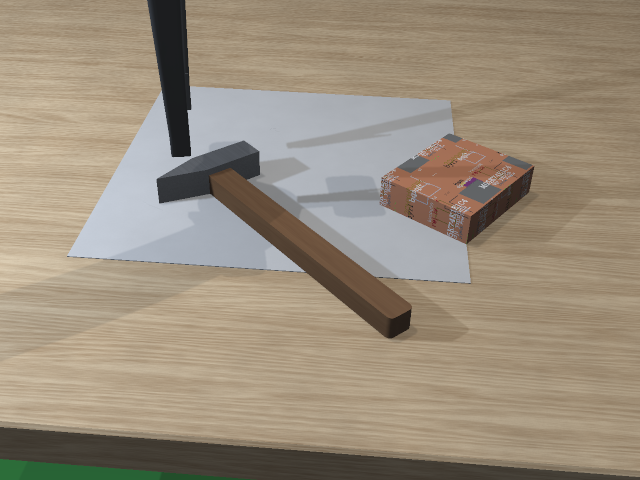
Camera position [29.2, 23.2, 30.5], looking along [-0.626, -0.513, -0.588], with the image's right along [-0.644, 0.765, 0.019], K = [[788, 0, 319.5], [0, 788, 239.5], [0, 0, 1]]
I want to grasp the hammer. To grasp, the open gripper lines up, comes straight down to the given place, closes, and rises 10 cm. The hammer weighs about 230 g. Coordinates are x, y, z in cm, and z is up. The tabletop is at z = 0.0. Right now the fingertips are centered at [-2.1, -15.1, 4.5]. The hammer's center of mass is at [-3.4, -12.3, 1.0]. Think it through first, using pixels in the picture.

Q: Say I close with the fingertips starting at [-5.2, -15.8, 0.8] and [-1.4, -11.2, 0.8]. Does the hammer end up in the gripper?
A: Open fingertips: [210, 156] and [216, 198]
Their height above the table: 0.8 cm
Way in: clear.
The fingers overlap it by 1.2 cm from their tips.
Width at the pads: 3.2 cm
Once gripped, the pads press on it about 10° from head-on.
Weight: about 230 g
Center of mass: [226, 179], 1.0 cm horizontally from the middle of where it's gripped
The pads can hold that.
Answer: Yes.
